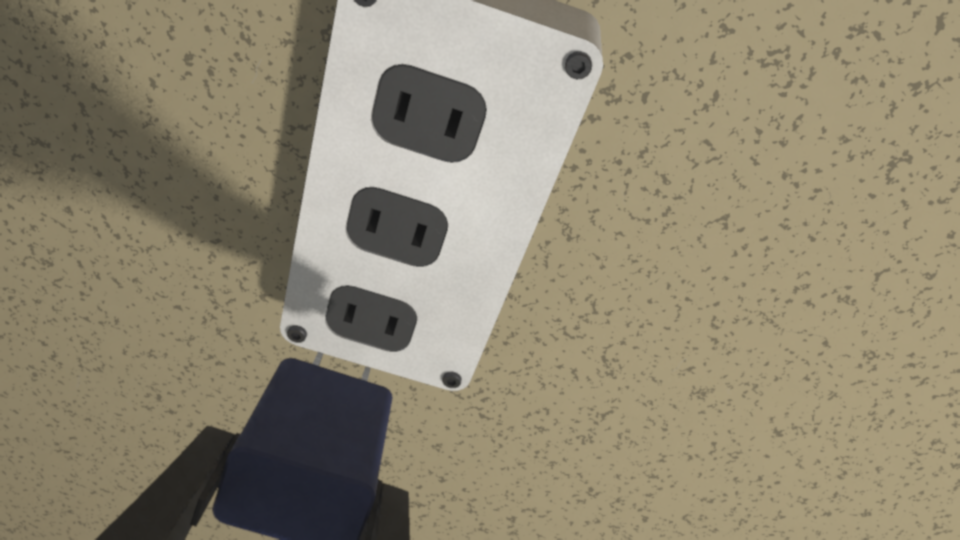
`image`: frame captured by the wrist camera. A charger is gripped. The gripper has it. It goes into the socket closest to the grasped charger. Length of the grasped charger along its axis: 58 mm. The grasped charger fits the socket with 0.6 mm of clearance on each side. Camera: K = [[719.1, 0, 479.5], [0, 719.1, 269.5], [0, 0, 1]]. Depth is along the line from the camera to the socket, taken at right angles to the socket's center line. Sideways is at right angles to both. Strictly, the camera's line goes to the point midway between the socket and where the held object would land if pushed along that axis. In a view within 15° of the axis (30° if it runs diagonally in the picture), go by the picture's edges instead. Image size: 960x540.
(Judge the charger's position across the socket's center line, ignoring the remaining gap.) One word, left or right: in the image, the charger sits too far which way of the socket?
left

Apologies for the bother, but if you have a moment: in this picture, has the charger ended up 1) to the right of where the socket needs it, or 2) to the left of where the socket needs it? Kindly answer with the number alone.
2

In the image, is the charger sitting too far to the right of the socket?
No

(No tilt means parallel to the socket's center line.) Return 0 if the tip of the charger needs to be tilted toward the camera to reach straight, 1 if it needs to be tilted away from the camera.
0

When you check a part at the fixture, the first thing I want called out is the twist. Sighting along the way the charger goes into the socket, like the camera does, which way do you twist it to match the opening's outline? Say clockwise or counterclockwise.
counterclockwise

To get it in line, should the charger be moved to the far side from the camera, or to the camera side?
To the far side from the camera, 4 mm.

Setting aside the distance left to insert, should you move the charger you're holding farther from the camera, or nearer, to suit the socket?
Farther

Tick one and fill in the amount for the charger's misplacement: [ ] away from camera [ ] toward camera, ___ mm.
Toward camera, 4 mm
